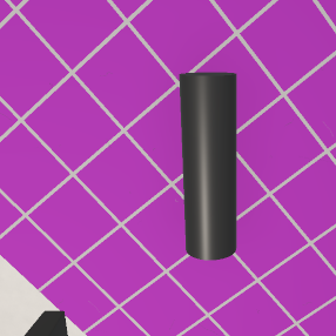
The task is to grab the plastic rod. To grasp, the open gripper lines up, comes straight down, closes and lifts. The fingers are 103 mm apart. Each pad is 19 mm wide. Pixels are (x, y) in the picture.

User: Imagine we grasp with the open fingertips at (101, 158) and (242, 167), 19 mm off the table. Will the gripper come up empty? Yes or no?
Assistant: No
